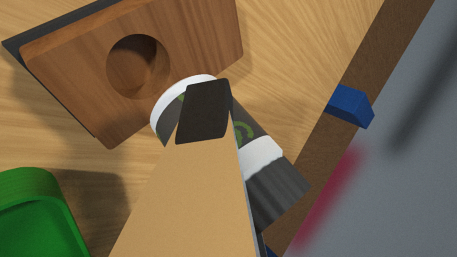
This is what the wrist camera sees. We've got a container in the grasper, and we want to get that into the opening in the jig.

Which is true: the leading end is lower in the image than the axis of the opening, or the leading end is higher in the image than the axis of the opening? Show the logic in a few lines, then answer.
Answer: Leading end at (185, 103), opening at (141, 68)
Gap along the axis ≈ 42.1 mm
Pushed straight in, it lands at (138, 73)
Its miss has a component of 3.4 px toward the bottom of the picture
Scale that way ≈ 1.93 px/mm
Offset = 3.4 / 1.93 = 1.8 mm
Answer: lower
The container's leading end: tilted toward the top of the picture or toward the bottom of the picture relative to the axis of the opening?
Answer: up
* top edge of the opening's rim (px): (133, 34)
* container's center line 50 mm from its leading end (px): (269, 209)
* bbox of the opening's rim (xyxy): [105, 33, 170, 99]
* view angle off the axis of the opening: 28 deg
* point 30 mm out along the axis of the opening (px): (172, 88)
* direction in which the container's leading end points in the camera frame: [-0.60, -0.72, 0.35]
